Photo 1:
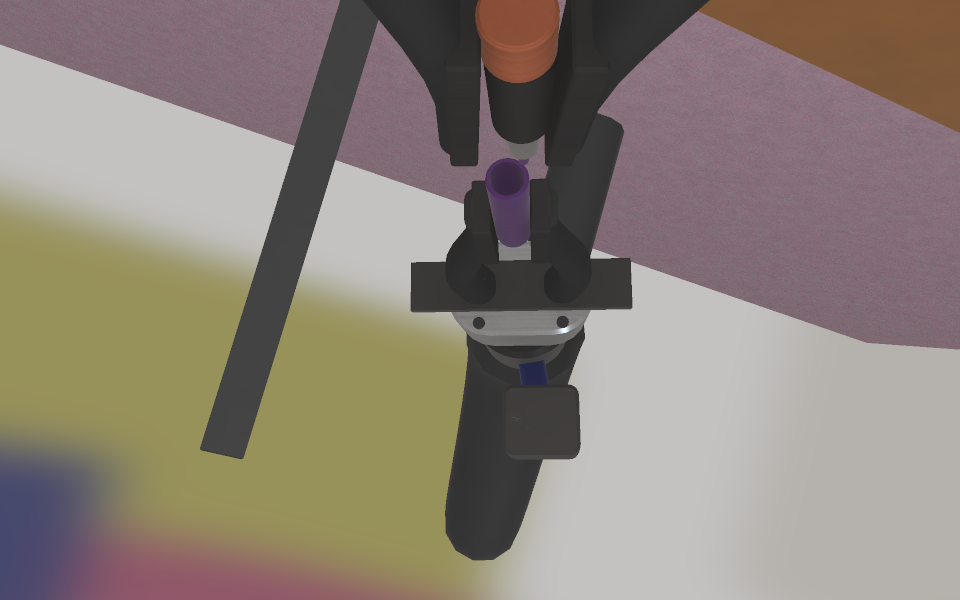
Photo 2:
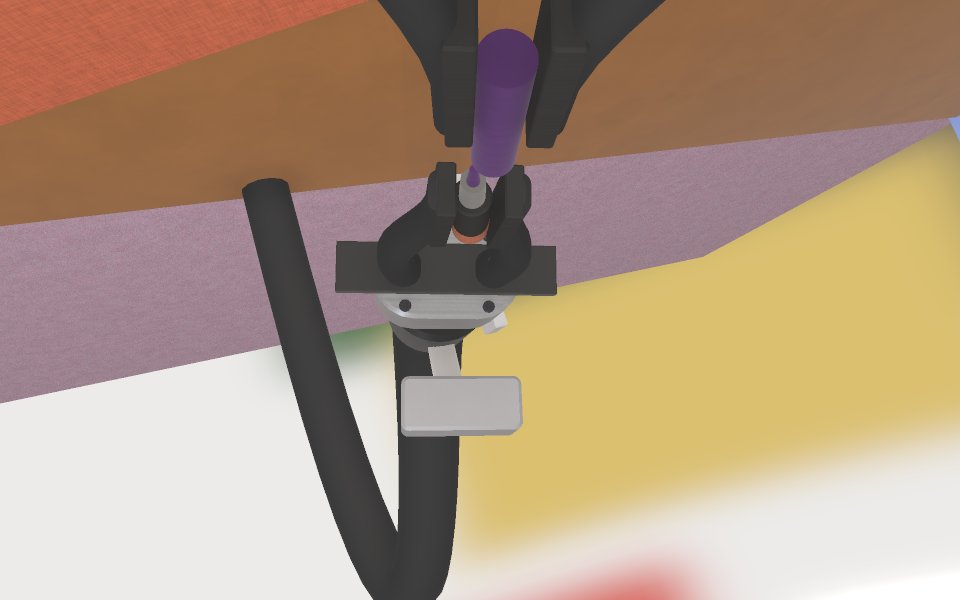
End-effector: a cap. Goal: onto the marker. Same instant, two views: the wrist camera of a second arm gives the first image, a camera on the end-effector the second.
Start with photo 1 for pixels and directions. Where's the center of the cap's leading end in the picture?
(507, 178)
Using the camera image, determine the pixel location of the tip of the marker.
(523, 160)
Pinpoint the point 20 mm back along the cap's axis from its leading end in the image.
(510, 206)
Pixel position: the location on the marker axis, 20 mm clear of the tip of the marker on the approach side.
(525, 191)
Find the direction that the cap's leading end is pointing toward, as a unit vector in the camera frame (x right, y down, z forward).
[-0.08, -0.17, -0.98]
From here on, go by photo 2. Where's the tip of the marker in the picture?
(474, 168)
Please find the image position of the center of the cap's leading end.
(493, 156)
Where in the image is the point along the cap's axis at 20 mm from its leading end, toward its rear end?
(498, 118)
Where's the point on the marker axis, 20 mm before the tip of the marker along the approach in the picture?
(476, 135)
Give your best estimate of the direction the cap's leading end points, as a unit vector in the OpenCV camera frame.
[-0.03, 0.15, 0.99]
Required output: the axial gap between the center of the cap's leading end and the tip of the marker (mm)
9.5
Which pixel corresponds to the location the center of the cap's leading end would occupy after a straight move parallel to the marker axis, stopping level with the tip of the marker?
(490, 170)
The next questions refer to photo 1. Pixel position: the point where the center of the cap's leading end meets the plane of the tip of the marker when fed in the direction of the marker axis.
(505, 162)
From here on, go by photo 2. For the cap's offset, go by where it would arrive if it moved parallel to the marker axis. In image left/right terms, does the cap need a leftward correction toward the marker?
Yes
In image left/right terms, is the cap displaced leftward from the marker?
No
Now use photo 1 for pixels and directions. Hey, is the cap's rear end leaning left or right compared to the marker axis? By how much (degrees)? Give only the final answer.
0°
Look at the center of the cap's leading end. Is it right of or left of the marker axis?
Left
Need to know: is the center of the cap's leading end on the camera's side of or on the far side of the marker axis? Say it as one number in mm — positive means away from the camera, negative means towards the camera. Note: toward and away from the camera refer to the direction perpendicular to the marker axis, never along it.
-0.2
